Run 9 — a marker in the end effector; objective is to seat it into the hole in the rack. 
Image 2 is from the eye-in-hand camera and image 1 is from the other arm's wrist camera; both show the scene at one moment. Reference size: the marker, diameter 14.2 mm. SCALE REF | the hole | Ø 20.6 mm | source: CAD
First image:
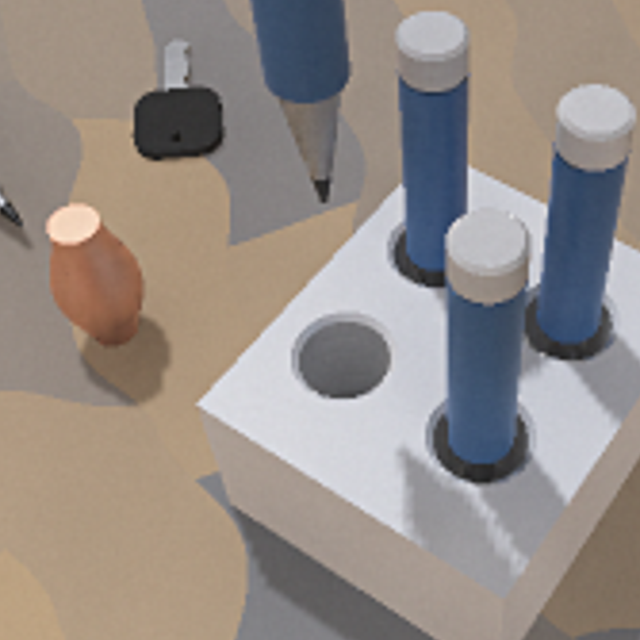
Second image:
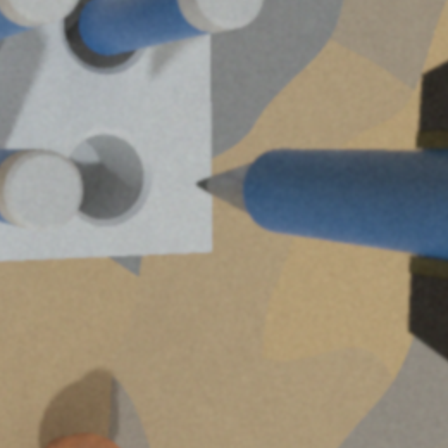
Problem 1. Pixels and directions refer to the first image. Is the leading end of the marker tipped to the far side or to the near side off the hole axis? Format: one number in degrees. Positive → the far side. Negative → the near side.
0
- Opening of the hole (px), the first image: (344, 355)
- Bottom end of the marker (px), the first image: (324, 200)
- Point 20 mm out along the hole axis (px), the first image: (337, 303)
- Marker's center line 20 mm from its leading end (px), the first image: (314, 125)
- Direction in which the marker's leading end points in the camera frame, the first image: [-0.01, 0.59, 0.81]
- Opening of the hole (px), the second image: (106, 177)
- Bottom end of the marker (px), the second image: (199, 184)
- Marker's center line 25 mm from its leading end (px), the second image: (259, 188)
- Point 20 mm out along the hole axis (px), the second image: (137, 179)
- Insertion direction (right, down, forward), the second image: [-0.35, 0.05, 0.94]
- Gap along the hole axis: 52.8 mm
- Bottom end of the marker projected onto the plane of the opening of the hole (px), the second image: (105, 176)
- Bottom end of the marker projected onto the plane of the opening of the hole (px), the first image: (344, 354)
